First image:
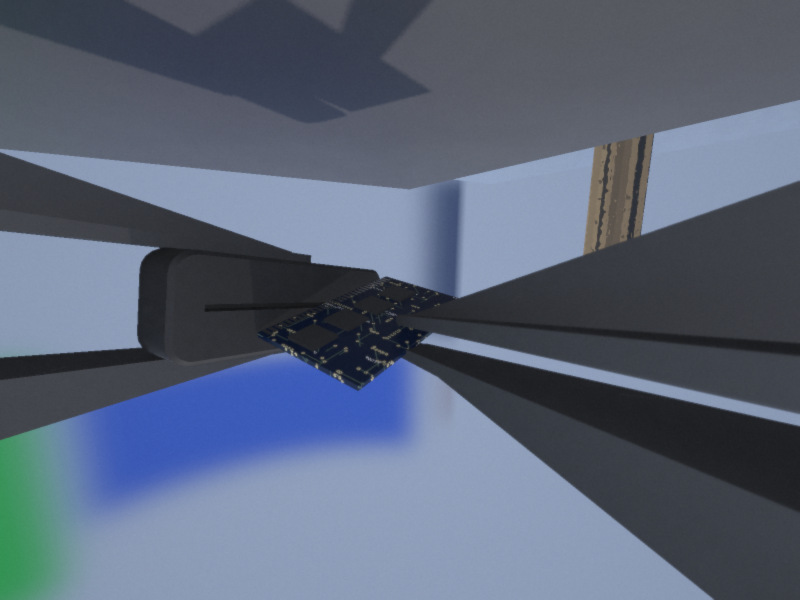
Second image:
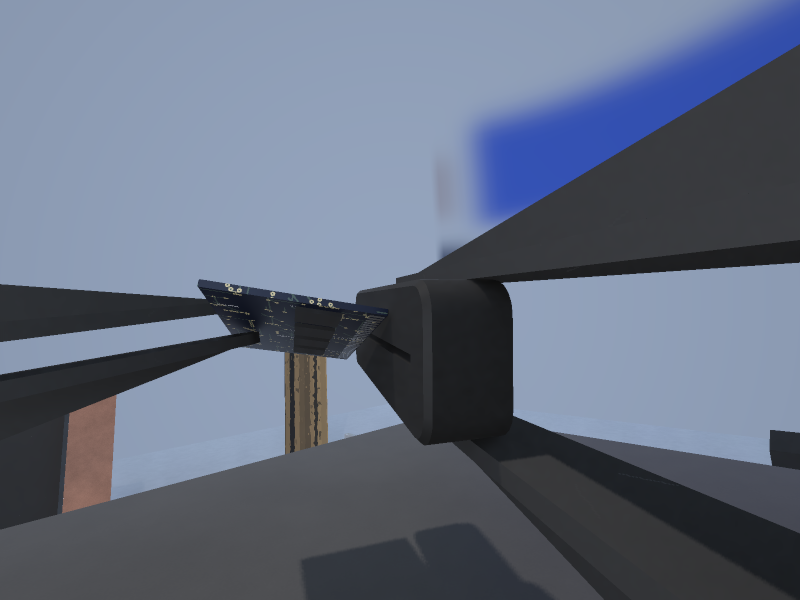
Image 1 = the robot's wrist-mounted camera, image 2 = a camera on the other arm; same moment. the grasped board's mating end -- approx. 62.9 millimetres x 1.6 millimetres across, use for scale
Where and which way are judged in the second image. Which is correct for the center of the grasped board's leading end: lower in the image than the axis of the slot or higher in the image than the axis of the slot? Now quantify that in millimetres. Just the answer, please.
0.1 mm lower

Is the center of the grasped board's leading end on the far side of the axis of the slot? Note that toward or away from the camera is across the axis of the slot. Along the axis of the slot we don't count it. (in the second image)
yes

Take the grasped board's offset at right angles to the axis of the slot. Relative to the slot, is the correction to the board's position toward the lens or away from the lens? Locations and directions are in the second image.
Toward the lens

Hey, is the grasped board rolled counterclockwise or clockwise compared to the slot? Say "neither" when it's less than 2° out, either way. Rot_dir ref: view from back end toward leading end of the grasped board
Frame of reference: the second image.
counterclockwise

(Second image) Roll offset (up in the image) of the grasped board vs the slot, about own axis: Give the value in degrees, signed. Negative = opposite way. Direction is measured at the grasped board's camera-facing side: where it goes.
18.6

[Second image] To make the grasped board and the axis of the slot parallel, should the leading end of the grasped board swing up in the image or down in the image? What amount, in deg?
9.6° up

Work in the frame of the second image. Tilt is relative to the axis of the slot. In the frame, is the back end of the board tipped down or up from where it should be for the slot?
up

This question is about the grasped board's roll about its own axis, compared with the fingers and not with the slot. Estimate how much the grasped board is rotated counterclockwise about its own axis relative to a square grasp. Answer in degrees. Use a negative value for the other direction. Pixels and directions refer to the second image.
18.7
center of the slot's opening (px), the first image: [300, 305]
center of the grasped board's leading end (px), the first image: [333, 300]
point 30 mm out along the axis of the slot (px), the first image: [372, 317]
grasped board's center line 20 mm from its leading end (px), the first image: [376, 317]
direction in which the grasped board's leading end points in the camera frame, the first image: [-0.82, -0.27, 0.50]
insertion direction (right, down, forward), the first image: [-0.85, -0.11, 0.52]
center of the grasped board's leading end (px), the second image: [362, 341]
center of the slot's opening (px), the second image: [377, 340]
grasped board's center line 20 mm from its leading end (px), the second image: [296, 332]
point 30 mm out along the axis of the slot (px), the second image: [260, 344]
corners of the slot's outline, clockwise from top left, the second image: [360, 328], [409, 353], [409, 364], [361, 333]
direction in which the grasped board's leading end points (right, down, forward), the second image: [0.95, 0.16, 0.25]
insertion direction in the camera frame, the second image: [0.97, -0.01, 0.26]
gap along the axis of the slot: 2.1 mm
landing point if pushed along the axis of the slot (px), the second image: [369, 340]
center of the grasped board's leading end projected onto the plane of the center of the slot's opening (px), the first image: [329, 300]

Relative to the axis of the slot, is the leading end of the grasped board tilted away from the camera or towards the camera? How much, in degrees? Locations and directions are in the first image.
1.5° towards
